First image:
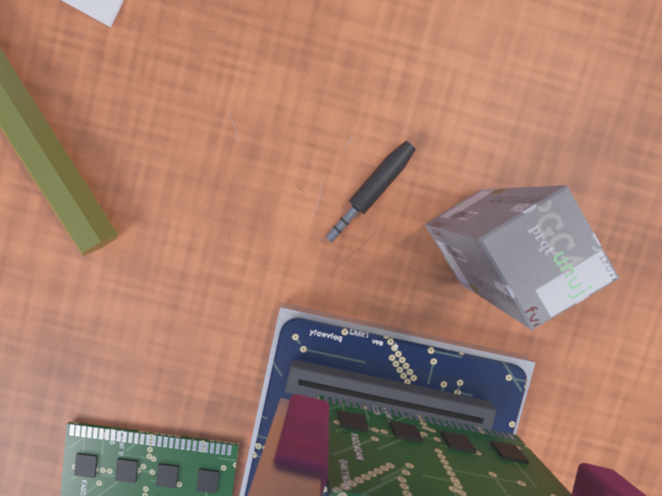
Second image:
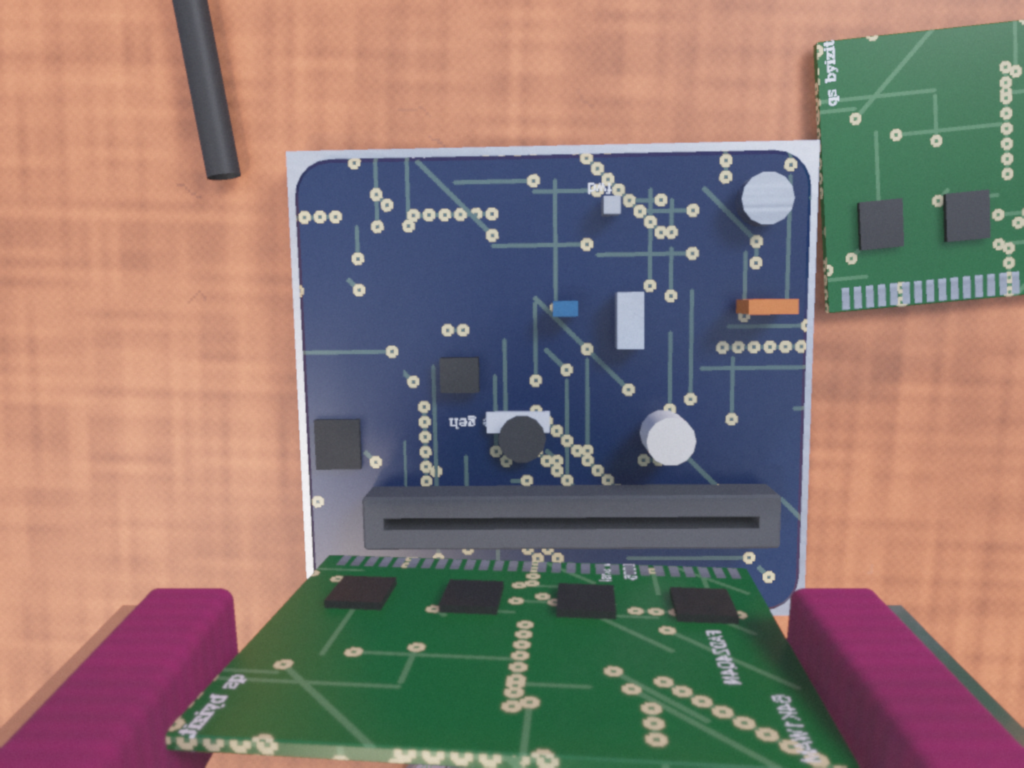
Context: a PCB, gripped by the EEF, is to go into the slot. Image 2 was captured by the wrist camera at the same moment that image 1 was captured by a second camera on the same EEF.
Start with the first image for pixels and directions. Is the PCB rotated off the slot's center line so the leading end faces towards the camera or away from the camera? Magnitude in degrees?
1 deg towards

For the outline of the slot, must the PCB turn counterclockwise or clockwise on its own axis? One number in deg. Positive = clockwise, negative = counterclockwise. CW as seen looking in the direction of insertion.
-1

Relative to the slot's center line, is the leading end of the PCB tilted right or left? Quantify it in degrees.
3 deg left

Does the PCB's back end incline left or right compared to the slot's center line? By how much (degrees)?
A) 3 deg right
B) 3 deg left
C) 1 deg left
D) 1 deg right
A

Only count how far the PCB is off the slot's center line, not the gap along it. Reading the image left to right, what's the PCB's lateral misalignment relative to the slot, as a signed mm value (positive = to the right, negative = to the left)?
+6.1 mm
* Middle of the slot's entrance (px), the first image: (391, 401)
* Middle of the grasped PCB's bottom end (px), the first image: (419, 417)
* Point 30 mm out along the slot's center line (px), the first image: (406, 451)
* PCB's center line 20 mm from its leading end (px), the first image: (439, 454)
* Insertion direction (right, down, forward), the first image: [-0.01, -0.10, 0.99]
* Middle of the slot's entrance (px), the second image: (570, 523)
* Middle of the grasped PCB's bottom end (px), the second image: (532, 566)
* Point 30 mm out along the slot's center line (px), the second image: (581, 600)
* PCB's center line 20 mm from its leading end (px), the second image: (521, 630)
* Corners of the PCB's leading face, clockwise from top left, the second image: (335, 554), (739, 567), (738, 578), (336, 565)
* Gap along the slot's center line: 12.9 mm
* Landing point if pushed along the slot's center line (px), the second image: (532, 537)
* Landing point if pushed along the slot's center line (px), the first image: (411, 398)

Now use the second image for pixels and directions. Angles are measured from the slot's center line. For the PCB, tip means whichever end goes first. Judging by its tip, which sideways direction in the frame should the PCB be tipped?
Left

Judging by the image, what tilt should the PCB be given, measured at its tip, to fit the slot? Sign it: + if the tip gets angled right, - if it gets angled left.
-4°

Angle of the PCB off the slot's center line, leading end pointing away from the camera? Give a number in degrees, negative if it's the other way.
-1

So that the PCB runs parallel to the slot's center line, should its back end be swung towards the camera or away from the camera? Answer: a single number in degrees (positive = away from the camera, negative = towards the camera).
-1
